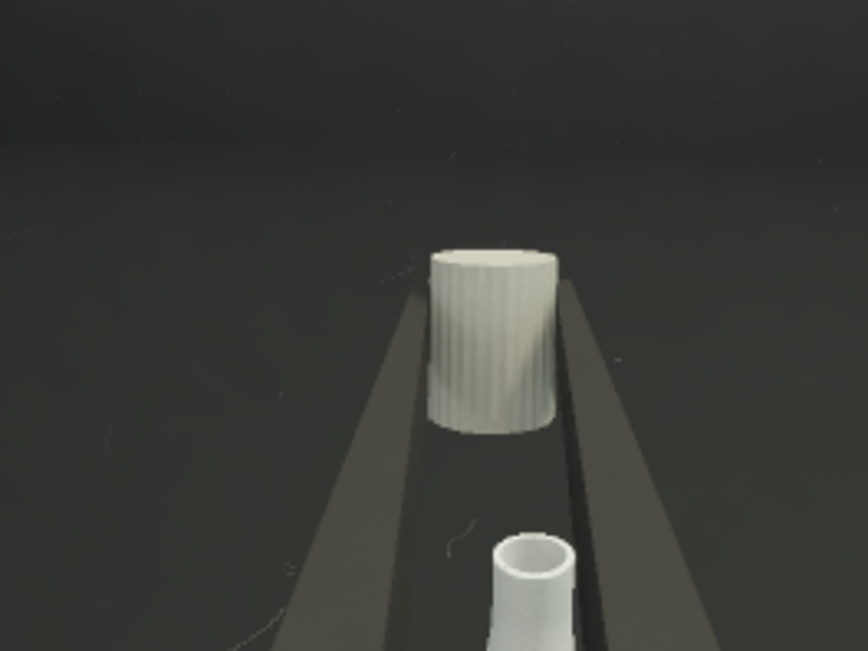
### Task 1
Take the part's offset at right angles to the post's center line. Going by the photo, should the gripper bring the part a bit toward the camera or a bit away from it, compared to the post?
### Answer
A bit toward the camera, 1.9 mm.
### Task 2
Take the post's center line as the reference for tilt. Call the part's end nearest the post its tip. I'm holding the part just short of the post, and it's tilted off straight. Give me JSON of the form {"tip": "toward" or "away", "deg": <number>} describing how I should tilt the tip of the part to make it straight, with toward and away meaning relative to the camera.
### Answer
{"tip": "away", "deg": 10}
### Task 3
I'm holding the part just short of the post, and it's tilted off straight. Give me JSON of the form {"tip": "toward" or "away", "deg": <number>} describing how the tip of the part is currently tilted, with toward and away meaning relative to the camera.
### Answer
{"tip": "toward", "deg": 10}
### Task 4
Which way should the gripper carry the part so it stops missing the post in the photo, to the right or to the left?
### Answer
It should carry it to the right.
